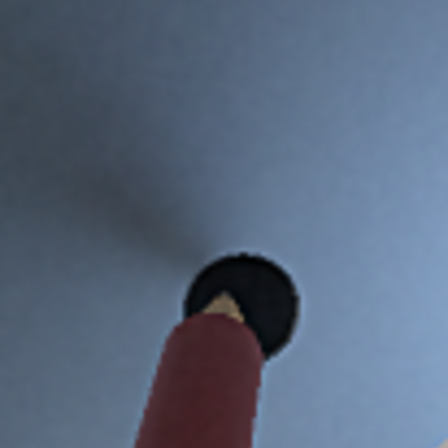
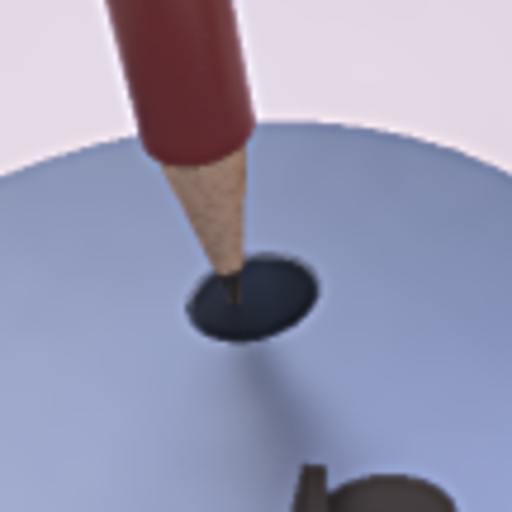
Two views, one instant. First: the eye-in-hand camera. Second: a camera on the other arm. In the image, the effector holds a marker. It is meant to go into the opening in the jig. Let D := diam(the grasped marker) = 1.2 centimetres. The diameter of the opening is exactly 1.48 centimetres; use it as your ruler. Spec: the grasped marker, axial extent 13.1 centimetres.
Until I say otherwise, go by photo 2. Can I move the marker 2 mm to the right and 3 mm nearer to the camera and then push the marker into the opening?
Not yet. That move goes the wrong way. Swing the marker's tail end 7° further from the camera, pivoting on its leading end. Move the marker 2 mm to the right and 3 mm further from the camera. Then slide it straight in.
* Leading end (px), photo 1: [226, 295]
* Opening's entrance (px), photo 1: [241, 311]
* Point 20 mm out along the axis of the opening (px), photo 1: [253, 363]
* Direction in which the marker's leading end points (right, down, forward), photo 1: [0.09, -0.47, 0.88]
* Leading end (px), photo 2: [235, 302]
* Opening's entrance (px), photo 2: [252, 296]
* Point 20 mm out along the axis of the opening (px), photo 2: [216, 156]
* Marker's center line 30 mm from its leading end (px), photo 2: [191, 100]
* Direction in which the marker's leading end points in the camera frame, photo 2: [0.20, 0.64, 0.74]
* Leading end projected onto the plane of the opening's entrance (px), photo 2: [239, 317]
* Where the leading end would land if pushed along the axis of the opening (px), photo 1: [225, 289]
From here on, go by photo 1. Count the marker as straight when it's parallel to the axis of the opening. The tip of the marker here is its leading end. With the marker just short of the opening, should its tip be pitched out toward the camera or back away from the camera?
Out toward the camera
